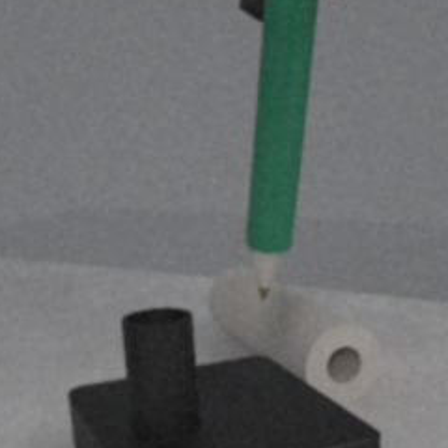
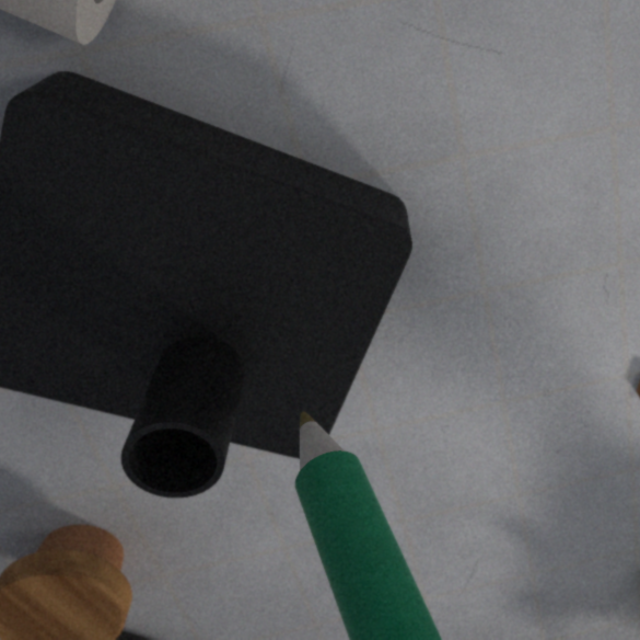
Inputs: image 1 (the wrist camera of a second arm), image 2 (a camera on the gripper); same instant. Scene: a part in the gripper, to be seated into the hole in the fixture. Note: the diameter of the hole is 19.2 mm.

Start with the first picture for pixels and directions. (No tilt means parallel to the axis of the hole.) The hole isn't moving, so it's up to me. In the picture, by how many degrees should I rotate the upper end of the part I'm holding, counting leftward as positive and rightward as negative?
6°

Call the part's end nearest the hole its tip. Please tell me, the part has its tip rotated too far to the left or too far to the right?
Too far to the left.

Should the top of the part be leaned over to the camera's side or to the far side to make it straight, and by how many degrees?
To the far side, 18 degrees.

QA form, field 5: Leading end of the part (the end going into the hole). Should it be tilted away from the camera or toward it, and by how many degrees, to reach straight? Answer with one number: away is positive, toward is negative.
-18°

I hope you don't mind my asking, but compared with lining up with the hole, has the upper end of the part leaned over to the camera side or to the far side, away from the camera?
Camera side

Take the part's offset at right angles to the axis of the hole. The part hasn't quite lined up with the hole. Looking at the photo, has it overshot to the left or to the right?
It has overshot to the right.

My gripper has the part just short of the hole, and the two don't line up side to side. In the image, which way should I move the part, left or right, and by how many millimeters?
Left, 32.9 mm

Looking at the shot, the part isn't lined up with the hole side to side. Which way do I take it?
Left

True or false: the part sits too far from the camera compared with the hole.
False

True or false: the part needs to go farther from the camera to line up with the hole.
True
